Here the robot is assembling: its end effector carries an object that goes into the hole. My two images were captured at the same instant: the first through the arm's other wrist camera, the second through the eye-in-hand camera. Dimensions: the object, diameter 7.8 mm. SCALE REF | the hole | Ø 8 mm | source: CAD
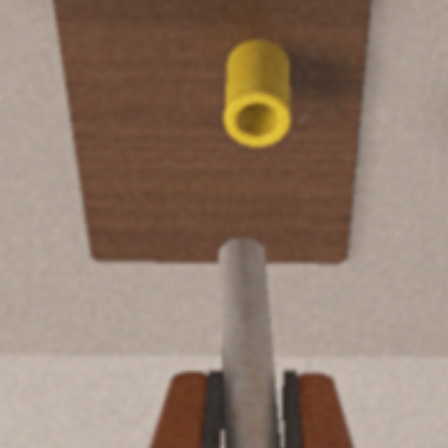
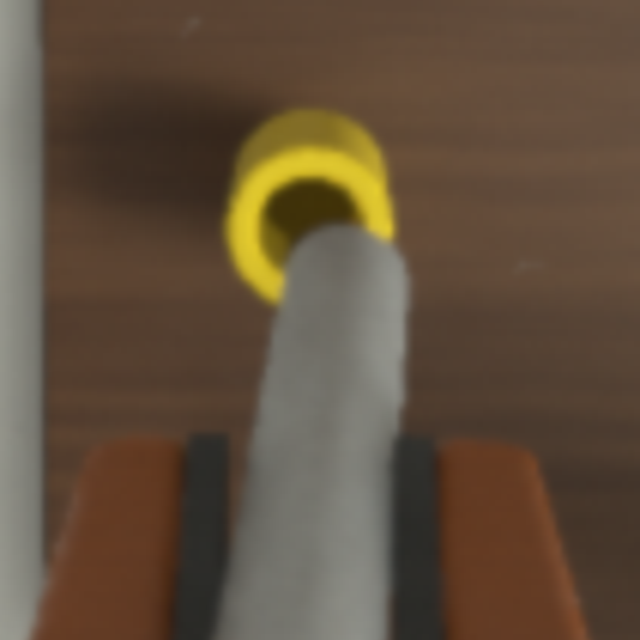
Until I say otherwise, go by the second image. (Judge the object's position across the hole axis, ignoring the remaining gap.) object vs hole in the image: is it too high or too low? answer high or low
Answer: high
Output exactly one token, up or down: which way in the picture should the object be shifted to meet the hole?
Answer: down
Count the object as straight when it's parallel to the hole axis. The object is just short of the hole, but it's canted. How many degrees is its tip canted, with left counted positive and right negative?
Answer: -3°
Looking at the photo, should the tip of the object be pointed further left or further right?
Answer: It should be pointed further left.
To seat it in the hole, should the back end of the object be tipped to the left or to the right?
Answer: right
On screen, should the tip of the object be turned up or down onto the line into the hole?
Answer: down
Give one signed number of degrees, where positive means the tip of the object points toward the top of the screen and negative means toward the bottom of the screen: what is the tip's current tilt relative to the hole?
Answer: 7
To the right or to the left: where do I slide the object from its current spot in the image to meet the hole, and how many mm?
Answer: To the left, 2.4 mm
